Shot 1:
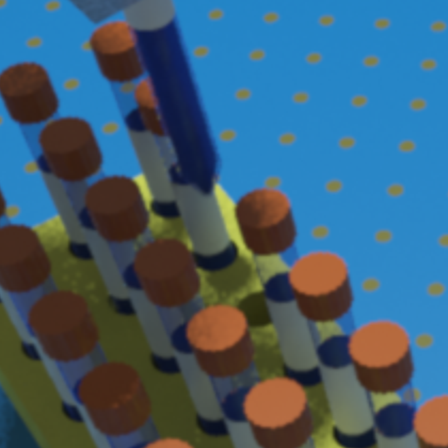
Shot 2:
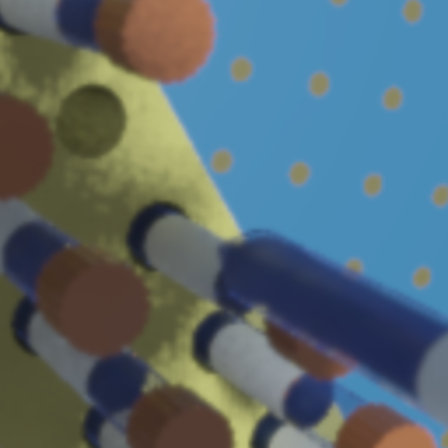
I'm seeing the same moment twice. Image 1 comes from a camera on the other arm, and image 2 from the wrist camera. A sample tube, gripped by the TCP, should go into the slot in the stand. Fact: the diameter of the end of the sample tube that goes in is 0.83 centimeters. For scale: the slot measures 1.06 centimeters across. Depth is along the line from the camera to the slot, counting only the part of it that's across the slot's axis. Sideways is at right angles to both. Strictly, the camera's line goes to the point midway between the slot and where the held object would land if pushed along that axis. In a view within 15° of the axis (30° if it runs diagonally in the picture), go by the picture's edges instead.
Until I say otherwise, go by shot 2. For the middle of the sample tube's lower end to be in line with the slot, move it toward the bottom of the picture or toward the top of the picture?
up
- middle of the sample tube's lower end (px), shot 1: [208, 193]
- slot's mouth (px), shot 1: [259, 309]
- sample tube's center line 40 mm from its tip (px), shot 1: [154, 27]
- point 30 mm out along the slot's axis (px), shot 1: [229, 212]
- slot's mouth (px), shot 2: [91, 121]
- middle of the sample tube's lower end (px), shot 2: [225, 249]
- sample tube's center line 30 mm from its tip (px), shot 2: [374, 330]
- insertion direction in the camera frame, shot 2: [-0.43, -0.23, 0.87]
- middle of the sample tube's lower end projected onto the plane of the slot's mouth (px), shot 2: [85, 173]
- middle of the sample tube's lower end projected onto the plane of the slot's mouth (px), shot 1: [254, 335]
